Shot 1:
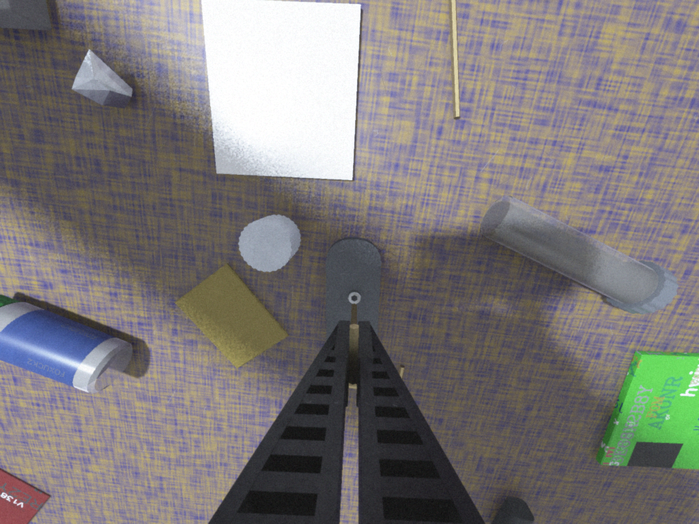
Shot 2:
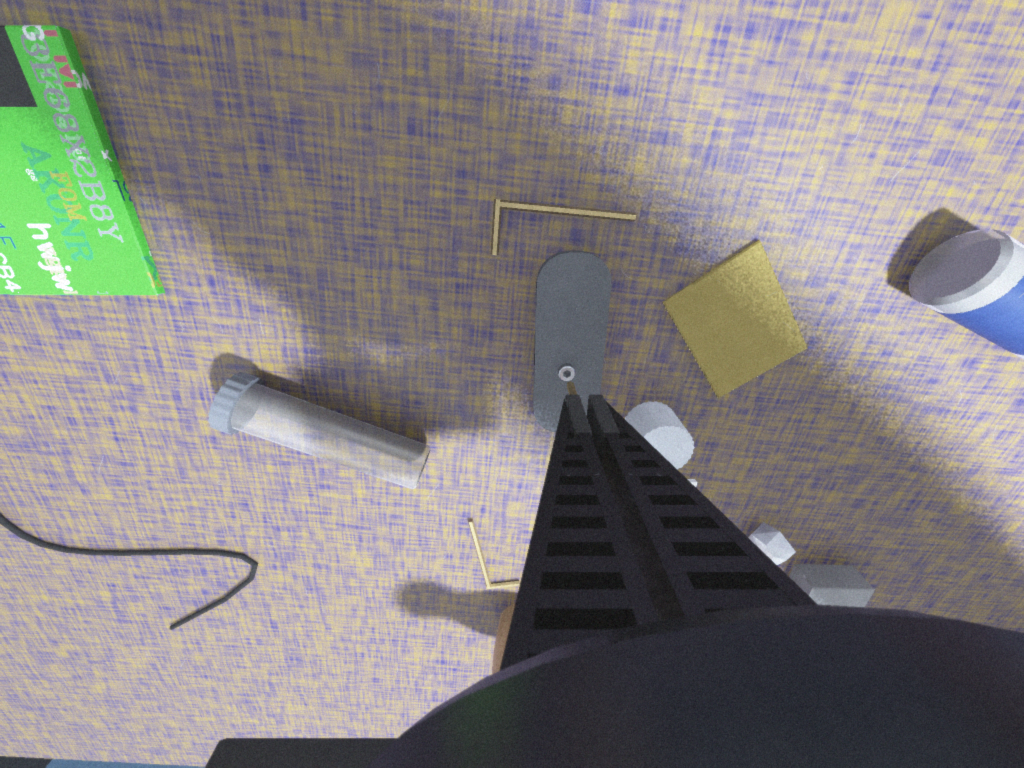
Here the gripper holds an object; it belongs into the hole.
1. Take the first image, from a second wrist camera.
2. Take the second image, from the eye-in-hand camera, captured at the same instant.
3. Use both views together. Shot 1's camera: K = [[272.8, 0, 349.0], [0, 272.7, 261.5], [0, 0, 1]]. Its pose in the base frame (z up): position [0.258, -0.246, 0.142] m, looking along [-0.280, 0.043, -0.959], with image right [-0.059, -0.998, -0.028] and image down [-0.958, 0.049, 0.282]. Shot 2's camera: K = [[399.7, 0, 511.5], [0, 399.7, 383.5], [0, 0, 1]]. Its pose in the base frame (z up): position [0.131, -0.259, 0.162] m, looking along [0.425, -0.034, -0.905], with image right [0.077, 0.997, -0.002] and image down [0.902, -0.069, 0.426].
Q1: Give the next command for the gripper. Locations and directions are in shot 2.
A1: It's lined up and straight, so push it straight in.
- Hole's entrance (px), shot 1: (354, 298)
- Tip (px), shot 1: (354, 306)
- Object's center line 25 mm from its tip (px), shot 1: (353, 332)
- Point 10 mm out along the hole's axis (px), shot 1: (354, 306)
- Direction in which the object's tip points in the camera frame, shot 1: [0.02, -0.28, 0.96]
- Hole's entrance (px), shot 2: (567, 374)
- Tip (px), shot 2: (570, 384)
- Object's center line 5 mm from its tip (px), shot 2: (571, 389)
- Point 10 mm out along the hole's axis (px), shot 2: (570, 384)
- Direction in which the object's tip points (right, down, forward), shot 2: [0.01, -0.43, 0.90]
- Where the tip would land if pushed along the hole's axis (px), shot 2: (567, 374)
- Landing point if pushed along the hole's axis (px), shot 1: (354, 298)
